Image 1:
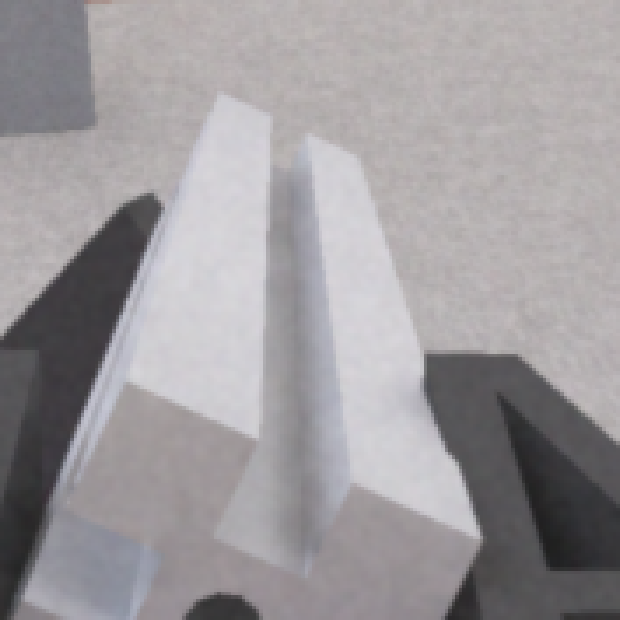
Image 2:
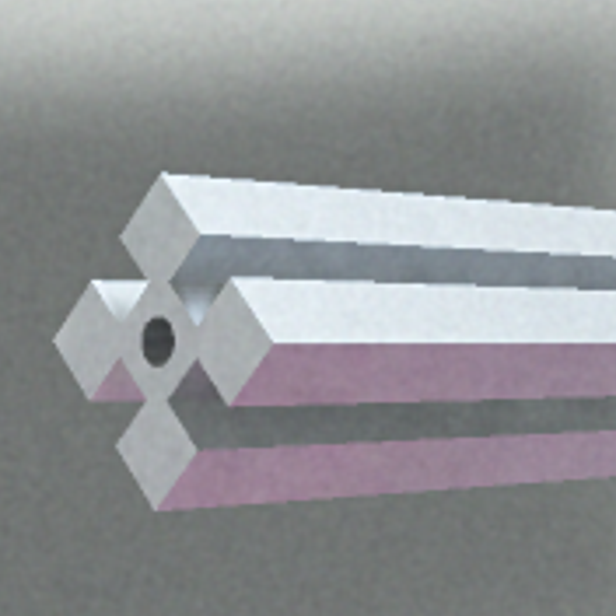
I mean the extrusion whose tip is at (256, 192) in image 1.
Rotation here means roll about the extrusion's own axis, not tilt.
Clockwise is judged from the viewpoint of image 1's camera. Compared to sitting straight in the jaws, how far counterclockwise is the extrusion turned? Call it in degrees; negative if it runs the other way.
-24

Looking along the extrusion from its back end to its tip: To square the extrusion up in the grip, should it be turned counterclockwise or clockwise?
Counterclockwise

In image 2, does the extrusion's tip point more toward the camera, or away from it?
Toward

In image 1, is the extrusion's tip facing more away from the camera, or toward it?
Away

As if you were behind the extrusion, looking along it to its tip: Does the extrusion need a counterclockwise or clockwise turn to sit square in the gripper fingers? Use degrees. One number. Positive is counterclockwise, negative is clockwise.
24
